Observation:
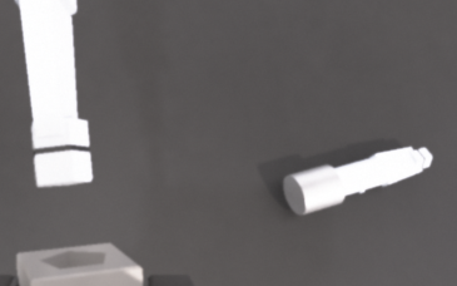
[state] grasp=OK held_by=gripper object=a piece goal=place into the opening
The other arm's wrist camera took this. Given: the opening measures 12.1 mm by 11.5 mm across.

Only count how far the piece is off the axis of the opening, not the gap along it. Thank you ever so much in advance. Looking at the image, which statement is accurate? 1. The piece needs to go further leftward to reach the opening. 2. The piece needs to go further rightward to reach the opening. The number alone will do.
2
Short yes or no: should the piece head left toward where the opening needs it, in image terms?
No
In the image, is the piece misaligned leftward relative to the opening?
Yes
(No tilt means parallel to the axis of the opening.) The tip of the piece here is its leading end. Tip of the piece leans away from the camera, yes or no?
No
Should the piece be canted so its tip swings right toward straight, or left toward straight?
Left
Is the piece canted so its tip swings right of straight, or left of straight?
Right
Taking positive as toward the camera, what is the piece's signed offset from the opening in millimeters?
-3.3 mm
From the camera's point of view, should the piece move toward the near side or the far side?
Toward the near side.
